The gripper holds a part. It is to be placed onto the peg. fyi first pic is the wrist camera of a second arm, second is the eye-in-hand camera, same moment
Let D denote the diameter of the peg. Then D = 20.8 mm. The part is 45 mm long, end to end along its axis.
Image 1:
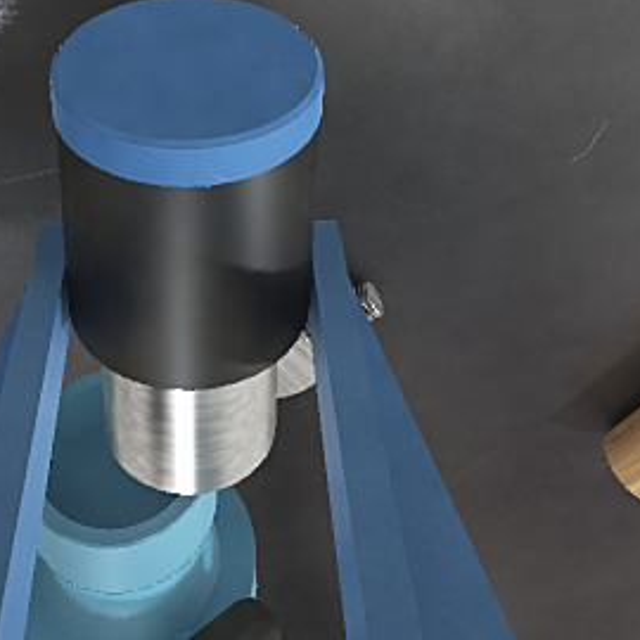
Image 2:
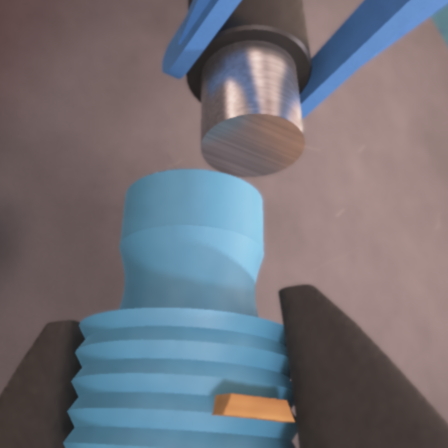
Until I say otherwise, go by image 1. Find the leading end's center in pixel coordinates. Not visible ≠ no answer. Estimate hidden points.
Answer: (116, 450)
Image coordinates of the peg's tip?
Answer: (190, 419)
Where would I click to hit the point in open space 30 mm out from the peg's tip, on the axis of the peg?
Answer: (192, 577)
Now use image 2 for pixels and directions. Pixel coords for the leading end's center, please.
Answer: (193, 201)
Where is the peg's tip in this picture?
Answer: (252, 148)
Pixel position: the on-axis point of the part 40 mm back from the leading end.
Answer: (182, 430)
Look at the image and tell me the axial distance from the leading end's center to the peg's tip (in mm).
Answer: 13 mm
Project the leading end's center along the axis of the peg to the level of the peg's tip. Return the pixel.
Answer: (194, 147)
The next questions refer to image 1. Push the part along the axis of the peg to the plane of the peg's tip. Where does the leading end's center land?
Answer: (112, 380)
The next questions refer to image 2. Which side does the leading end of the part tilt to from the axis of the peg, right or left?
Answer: Right
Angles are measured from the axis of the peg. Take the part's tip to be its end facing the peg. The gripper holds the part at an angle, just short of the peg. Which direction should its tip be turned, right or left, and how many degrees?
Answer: Left, 2.0 degrees
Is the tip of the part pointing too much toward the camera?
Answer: Yes
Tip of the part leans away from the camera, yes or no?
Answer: No
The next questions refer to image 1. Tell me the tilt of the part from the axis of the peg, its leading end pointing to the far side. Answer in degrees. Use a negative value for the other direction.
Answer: -6.0
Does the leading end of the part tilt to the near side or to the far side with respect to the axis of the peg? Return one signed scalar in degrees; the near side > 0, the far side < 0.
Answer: +6.0
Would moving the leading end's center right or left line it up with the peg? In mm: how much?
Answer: Right, 10 mm
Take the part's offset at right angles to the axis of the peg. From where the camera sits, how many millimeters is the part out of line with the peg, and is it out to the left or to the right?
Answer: 10 mm, to the left
